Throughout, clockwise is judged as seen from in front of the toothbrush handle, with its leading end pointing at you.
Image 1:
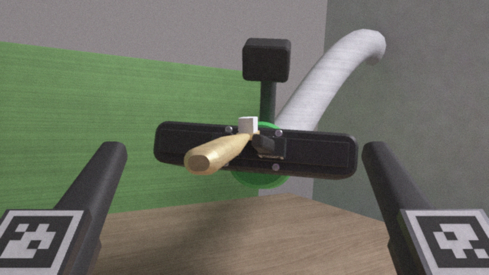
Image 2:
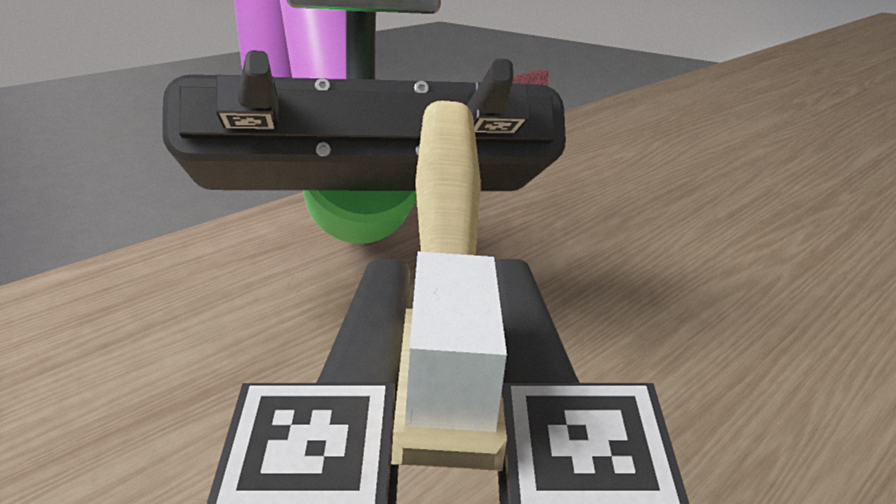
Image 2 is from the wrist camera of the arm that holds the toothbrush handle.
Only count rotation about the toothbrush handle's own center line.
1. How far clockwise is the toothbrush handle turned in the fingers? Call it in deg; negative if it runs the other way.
-5
